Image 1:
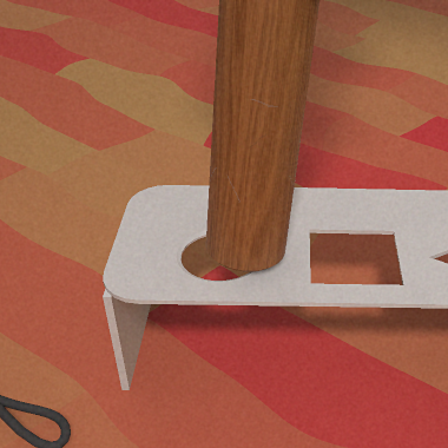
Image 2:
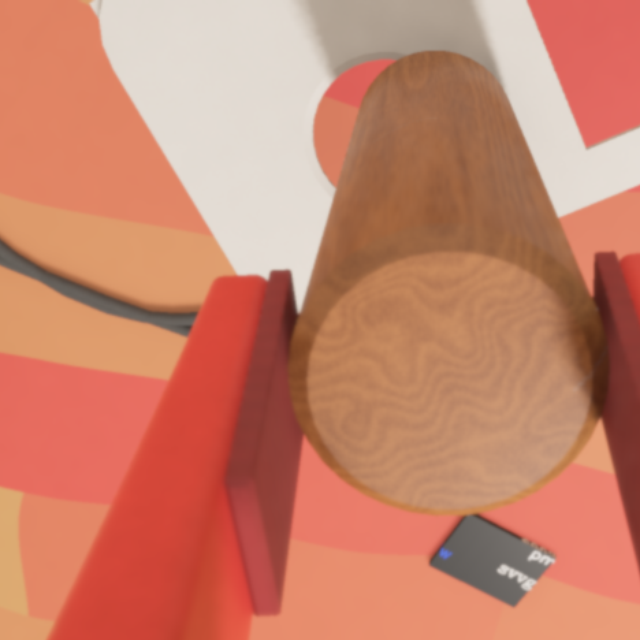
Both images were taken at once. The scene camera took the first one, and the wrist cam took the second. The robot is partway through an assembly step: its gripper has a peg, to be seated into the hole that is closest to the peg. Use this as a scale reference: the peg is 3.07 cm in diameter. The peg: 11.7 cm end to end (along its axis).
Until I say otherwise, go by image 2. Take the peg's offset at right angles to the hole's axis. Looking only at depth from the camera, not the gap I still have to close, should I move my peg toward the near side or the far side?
Toward the far side.
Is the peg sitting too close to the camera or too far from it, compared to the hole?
Too close
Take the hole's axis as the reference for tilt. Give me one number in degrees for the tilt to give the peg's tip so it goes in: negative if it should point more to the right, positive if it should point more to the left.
-3°
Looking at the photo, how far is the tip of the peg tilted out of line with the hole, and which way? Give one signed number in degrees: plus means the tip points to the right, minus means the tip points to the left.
-3°
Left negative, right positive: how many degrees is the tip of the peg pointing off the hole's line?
-3°
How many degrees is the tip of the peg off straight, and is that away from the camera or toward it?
6°, away from the camera
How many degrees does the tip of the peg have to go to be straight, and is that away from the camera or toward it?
6°, toward the camera
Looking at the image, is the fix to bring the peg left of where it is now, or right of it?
The fix is to bring it left.
